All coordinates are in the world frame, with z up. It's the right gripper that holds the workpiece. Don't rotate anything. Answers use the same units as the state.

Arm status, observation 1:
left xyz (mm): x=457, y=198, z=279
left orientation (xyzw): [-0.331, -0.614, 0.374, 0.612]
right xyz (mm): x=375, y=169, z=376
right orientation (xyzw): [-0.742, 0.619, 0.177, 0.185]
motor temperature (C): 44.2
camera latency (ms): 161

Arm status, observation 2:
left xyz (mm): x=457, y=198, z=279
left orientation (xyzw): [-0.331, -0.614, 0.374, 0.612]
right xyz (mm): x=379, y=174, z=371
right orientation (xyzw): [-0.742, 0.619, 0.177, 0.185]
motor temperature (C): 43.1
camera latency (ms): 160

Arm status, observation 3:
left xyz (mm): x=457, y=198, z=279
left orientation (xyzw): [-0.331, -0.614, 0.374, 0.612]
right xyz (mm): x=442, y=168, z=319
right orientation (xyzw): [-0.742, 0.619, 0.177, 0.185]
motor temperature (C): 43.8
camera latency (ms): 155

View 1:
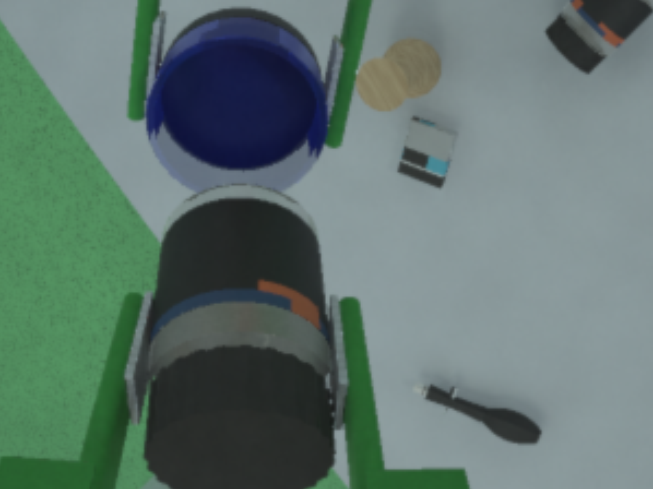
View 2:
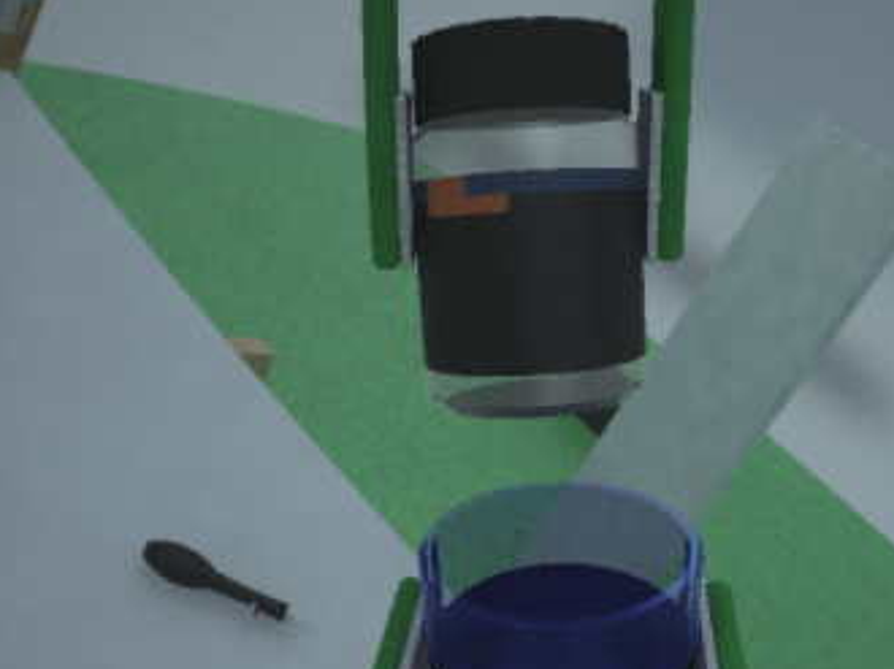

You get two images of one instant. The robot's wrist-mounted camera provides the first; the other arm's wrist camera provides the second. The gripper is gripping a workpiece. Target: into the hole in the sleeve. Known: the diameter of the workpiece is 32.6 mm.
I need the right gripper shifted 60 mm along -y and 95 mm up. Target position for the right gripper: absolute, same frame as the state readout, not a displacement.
x=442, y=108, z=414
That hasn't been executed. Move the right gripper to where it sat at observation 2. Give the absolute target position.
x=379, y=174, z=371
